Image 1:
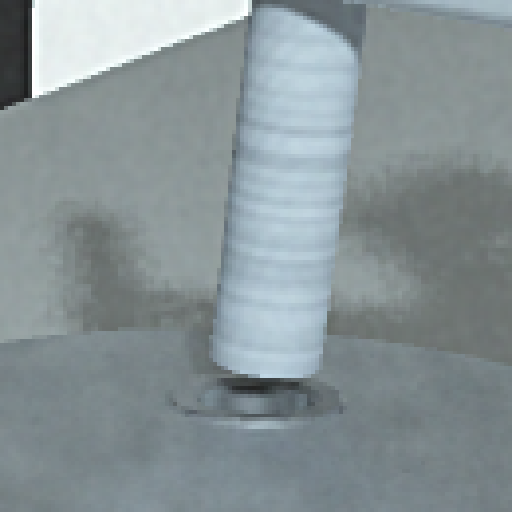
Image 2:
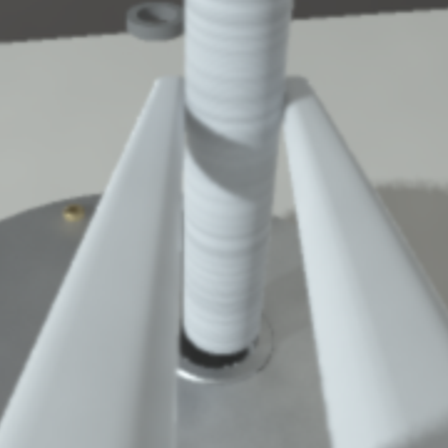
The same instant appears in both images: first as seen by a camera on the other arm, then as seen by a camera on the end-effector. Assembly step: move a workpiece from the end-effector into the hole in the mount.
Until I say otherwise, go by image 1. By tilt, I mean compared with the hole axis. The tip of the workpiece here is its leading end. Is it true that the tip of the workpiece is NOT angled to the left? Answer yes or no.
no
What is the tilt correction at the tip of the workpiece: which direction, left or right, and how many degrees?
Right, 5°
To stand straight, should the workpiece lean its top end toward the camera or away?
away
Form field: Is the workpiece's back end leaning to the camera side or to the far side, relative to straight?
The back end leans 2° to the camera side.
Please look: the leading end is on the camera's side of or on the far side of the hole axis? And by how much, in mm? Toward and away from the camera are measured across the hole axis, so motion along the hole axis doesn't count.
Far side, 1 mm
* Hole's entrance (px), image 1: [255, 394]
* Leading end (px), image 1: [264, 360]
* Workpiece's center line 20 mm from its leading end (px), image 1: [283, 211]
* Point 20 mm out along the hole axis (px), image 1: [261, 245]
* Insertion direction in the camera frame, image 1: [-0.01, 0.94, 0.34]
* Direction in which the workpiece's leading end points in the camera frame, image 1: [-0.09, 0.92, 0.38]
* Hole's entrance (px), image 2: [215, 336]
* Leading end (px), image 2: [222, 323]
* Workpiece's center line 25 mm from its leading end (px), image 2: [227, 235]
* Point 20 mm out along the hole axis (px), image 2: [218, 264]
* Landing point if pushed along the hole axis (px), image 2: [221, 338]
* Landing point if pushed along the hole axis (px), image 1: [263, 393]
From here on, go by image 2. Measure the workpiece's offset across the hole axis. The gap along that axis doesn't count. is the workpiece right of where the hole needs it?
yes
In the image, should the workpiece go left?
Yes
